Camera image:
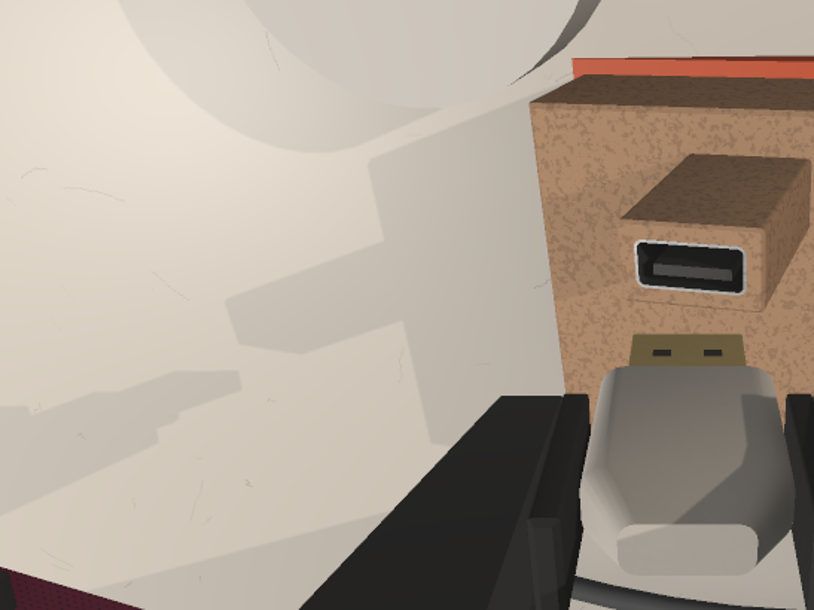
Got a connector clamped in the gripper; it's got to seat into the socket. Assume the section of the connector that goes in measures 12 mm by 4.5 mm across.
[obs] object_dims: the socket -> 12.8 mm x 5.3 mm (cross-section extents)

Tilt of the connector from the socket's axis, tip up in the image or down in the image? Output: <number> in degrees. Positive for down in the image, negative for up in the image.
5

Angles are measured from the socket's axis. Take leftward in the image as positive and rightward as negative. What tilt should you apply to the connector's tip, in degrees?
-17°

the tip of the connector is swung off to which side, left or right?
left

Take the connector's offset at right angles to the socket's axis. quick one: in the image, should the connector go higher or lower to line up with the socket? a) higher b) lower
a

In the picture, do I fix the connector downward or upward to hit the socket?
Fix it upward in the picture.
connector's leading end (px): [687, 351]
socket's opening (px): [689, 267]
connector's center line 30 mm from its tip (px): [687, 495]
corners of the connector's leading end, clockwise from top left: [632, 332], [742, 332], [741, 370], [633, 370]
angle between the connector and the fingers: 0°

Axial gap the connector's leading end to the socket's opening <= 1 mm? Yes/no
no
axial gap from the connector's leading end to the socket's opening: 9.2 mm
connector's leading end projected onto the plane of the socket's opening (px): [709, 317]
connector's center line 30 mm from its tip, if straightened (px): [582, 512]
